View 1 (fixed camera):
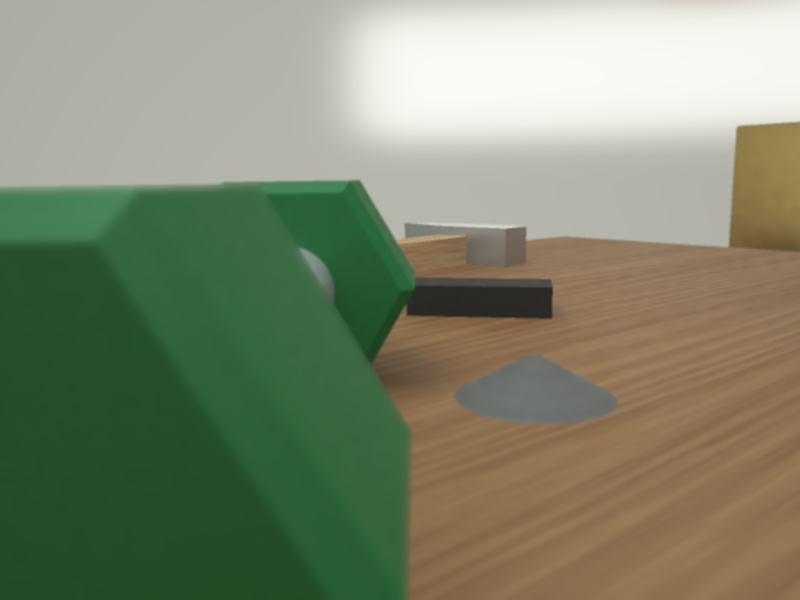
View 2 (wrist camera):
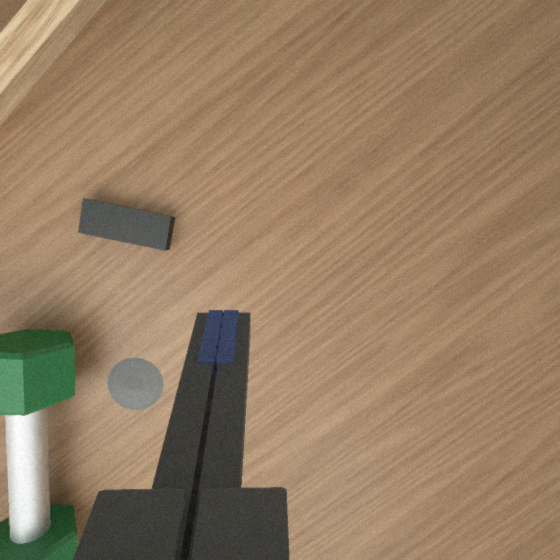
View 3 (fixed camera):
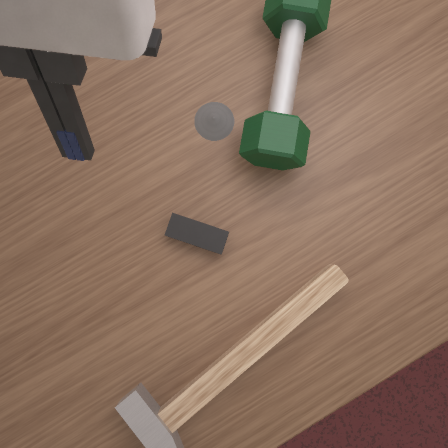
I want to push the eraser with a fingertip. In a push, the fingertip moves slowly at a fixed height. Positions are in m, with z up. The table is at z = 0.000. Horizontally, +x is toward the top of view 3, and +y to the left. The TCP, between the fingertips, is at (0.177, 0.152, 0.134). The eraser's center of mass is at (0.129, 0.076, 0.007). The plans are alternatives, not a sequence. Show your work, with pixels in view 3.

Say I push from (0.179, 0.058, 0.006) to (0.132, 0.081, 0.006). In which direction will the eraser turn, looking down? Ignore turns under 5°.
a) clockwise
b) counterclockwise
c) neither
Center of mass: (197, 233)
Path: (215, 184) to (192, 230)
Looking along the push, its line passes 0.006 m right of the center of mass.
Pushing on the right turns it counterclockwise.
Answer: b

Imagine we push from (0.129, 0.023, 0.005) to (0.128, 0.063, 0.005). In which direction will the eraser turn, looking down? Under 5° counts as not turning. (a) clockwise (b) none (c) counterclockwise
Center of mass: (197, 233)
Path: (250, 233) to (210, 234)
Looking along the push, its line passes 0.001 m left of the center of mass.
That leaves almost no lever to turn it.
Answer: b

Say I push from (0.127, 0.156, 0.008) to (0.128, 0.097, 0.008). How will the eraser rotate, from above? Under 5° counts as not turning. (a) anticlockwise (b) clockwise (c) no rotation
Center of mass: (197, 233)
Path: (117, 235) to (176, 234)
Looking along the push, its line passes 0.001 m right of the center of mass.
That leaves almost no lever to turn it.
Answer: c
